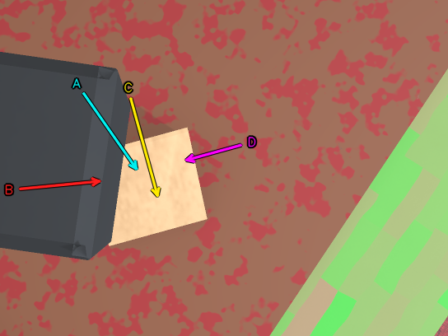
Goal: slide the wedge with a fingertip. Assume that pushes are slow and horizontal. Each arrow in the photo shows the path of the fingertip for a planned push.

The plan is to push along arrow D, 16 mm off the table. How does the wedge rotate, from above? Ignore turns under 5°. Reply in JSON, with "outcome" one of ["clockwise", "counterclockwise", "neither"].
{"outcome": "neither"}
